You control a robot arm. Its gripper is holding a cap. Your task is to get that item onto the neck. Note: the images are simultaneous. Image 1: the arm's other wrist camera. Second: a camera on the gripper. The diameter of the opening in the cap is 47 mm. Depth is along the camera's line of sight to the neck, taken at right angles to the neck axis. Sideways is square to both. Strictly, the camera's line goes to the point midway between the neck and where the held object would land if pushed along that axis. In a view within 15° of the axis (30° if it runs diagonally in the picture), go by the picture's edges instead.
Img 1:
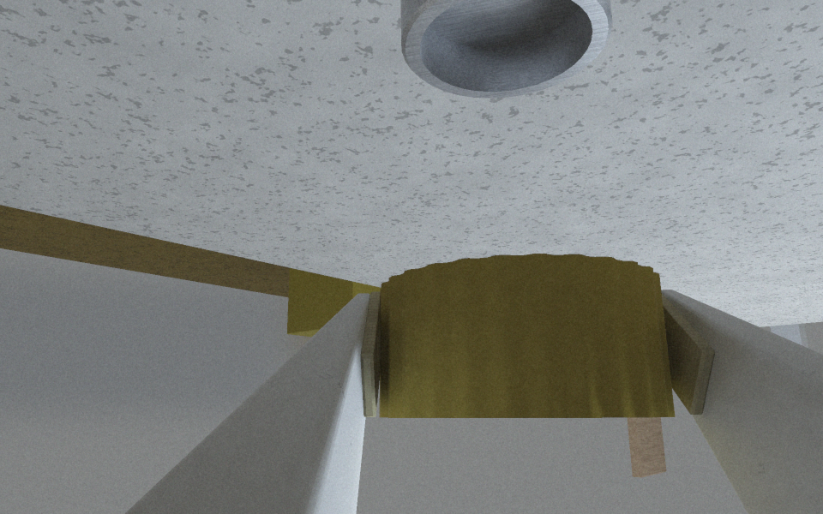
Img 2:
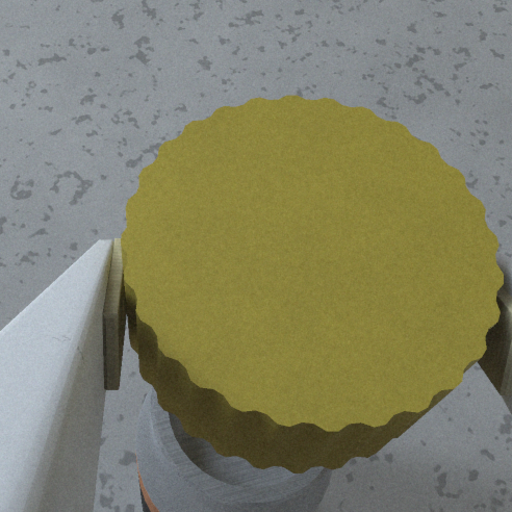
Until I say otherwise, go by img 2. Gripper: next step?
It's lined up and straight, so guide it straight on.
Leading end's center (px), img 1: (514, 288)
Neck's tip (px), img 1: (504, 47)
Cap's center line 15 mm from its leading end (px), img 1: (518, 365)
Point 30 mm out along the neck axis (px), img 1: (511, 175)
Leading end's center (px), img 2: (282, 310)
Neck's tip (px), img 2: (246, 404)
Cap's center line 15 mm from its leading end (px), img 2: (297, 270)
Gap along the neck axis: 53.8 mm
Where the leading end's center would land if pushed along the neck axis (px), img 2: (249, 403)
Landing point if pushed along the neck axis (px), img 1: (501, 47)
